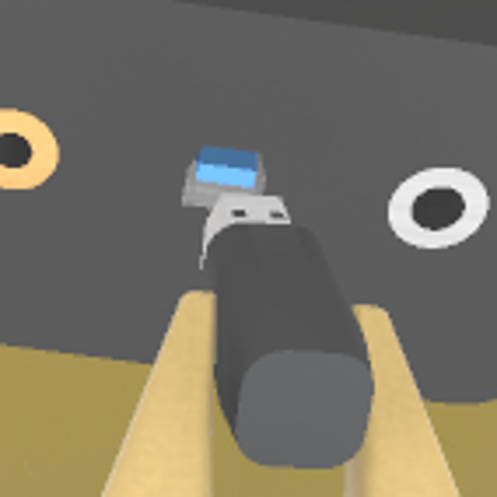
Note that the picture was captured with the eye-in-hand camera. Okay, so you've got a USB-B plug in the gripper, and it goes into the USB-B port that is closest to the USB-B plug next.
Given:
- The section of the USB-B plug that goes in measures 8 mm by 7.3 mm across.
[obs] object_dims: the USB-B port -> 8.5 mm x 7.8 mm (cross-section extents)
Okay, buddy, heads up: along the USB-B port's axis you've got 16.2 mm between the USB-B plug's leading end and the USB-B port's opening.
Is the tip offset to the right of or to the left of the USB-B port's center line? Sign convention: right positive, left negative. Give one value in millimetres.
2.1
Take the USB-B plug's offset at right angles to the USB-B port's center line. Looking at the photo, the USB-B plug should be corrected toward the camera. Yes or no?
No
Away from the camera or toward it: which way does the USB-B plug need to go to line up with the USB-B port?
away
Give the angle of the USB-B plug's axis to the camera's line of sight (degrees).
21.5
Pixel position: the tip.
[246, 230]
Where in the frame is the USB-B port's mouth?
[225, 179]
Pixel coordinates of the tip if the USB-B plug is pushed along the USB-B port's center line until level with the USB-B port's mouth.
[245, 138]
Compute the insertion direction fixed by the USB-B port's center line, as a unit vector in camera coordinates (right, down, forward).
[0.07, -0.71, 0.70]
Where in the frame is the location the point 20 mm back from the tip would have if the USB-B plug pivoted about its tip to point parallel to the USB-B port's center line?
[246, 370]
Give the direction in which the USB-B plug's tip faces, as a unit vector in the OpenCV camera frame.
[-0.02, -0.48, 0.88]
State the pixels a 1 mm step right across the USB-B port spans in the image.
9.2
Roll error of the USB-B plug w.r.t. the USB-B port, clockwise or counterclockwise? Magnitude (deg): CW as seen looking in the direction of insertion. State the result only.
2.5 deg counterclockwise
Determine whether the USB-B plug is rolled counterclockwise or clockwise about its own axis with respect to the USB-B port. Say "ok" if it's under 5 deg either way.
ok
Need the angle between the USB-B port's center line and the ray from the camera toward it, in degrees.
34.3
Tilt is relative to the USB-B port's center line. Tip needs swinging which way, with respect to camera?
Toward the camera.
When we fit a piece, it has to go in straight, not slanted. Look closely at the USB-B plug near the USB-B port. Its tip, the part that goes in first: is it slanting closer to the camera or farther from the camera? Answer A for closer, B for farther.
B
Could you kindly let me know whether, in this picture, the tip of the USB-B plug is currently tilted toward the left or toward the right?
The tip is tilted toward the left.
